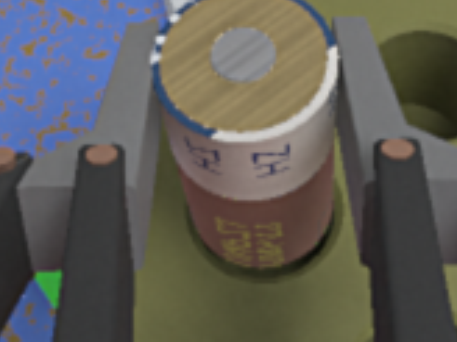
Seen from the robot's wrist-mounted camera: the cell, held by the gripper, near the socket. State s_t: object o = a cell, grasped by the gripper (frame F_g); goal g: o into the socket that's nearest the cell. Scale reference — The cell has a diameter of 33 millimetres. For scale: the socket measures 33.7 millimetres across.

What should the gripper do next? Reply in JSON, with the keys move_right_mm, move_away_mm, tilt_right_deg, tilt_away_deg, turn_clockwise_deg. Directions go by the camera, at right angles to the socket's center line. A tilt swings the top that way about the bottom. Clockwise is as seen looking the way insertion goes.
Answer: {"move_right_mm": 0.6, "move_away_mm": 0.9, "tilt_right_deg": 2, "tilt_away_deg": 0, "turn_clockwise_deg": 0}

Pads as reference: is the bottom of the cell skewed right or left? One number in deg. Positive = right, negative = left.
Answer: 3
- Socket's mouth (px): [264, 206]
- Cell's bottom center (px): [261, 199]
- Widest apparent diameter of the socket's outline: 141 px
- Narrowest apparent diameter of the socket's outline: 131 px
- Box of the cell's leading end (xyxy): [190, 136, 332, 268]
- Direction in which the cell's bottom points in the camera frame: [0.09, 0.56, 0.82]
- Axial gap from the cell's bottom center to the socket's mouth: 6 mm
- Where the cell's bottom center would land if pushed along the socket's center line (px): [261, 210]
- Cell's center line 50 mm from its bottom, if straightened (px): [255, 89]
